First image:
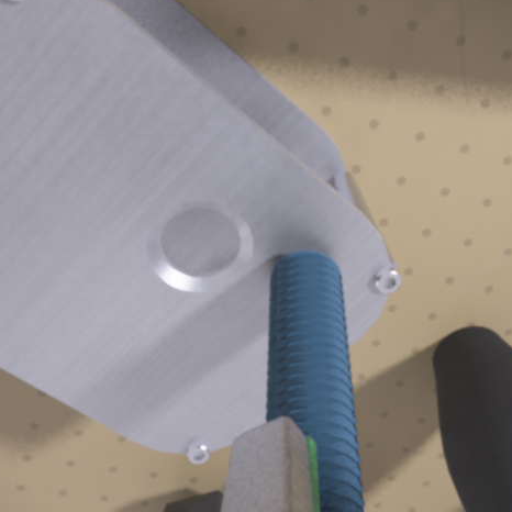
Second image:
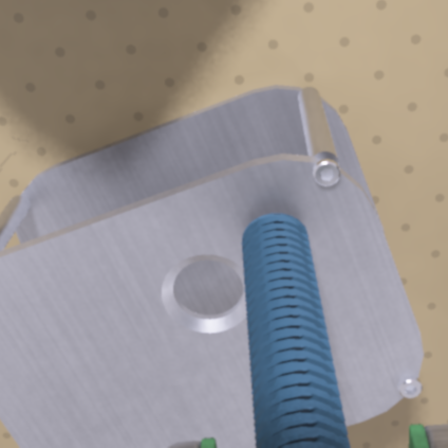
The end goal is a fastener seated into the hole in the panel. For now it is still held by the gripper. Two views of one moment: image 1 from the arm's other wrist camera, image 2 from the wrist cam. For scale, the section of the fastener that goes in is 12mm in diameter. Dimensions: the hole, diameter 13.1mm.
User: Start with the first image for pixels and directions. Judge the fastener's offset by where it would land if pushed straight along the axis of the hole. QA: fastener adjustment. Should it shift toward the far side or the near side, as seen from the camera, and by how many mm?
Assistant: Near side, 7.2 mm
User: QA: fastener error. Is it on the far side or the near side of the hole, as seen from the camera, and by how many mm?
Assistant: Far side, 7.2 mm
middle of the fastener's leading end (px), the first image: (305, 276)
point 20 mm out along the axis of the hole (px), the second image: (199, 369)
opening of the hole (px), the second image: (207, 294)
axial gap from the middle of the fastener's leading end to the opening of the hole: 2.1 mm
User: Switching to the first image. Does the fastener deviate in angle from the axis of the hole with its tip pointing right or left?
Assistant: right
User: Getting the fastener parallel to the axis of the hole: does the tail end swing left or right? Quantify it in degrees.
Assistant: right, 7.6°
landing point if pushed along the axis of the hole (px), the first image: (304, 269)
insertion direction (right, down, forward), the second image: [-0.01, -0.38, 0.92]
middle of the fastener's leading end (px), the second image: (274, 238)
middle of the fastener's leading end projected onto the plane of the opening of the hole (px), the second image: (274, 232)
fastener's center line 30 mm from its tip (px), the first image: (311, 426)
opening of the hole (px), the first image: (200, 247)
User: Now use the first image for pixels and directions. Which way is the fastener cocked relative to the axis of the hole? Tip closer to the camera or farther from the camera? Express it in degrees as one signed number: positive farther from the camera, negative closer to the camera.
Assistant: -6.3
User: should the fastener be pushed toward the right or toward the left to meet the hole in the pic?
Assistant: toward the left
